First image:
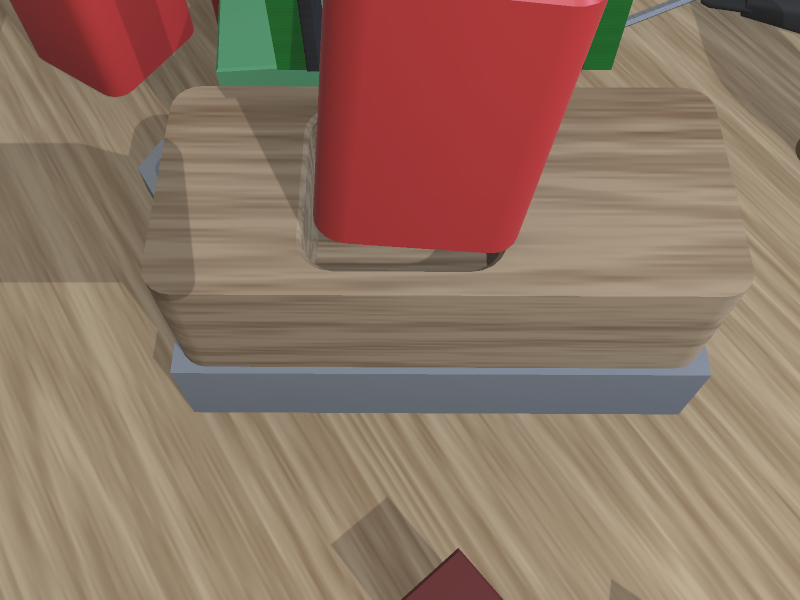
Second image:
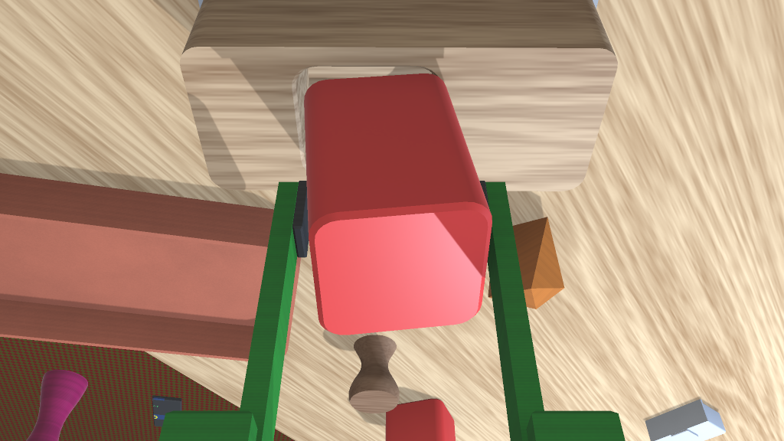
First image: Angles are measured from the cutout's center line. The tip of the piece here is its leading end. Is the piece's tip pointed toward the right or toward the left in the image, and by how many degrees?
Toward the left, 7°

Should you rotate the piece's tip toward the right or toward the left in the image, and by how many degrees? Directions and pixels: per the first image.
Toward the right, 7°

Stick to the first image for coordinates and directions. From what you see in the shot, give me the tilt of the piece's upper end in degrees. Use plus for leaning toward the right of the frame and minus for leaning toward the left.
7°

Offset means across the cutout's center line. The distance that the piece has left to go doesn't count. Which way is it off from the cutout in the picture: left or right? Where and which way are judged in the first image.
Right

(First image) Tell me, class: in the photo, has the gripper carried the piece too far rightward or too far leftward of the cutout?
It has carried it too far rightward.

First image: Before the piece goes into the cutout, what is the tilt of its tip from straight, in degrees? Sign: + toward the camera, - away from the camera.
+5°

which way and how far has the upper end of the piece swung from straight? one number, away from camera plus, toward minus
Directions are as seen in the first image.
+5°

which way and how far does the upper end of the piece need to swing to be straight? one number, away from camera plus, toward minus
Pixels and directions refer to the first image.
-5°
